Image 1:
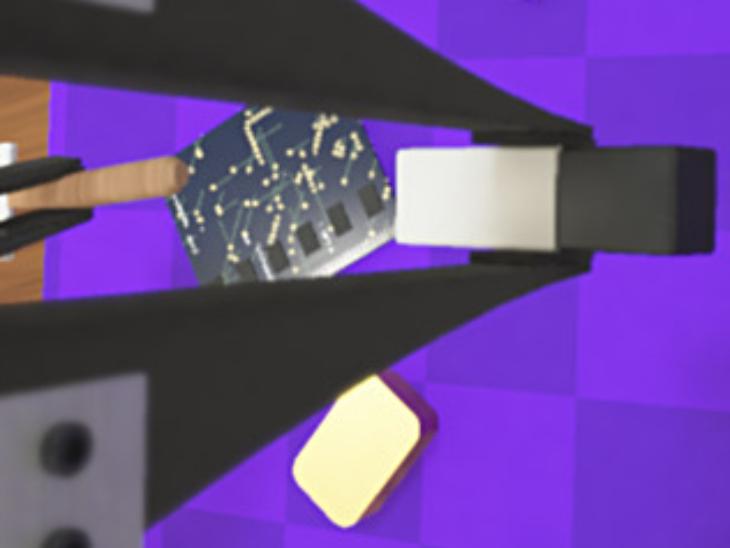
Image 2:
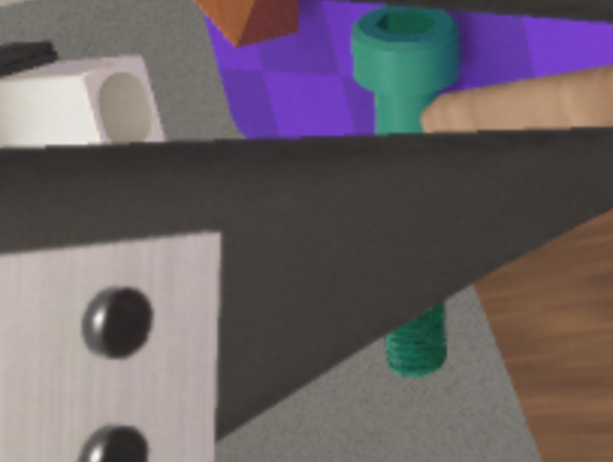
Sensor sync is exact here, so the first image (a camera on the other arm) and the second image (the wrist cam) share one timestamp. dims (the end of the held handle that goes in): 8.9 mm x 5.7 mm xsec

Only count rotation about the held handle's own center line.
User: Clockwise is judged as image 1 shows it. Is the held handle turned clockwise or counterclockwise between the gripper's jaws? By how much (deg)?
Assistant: clockwise, 20°
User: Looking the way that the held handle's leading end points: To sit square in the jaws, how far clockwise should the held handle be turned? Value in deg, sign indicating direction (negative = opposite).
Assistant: 20
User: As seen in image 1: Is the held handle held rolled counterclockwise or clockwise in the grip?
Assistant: clockwise
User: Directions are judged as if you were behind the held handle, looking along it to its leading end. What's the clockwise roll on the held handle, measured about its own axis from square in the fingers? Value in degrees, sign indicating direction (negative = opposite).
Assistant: -20
